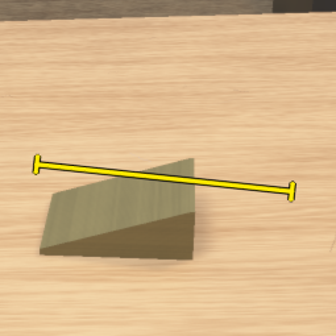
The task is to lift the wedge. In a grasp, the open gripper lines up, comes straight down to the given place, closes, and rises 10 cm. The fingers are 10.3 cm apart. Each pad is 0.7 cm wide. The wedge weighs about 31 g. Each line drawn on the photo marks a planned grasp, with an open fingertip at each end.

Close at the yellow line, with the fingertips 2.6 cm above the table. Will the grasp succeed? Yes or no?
No
